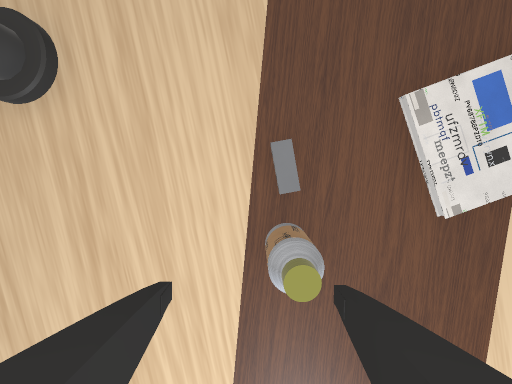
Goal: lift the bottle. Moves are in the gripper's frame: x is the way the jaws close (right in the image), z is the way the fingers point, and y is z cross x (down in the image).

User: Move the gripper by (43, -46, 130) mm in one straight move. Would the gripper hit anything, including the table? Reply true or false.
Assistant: false

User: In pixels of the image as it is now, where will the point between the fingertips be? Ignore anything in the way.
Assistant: (299, 191)

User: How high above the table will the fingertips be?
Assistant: 33 mm
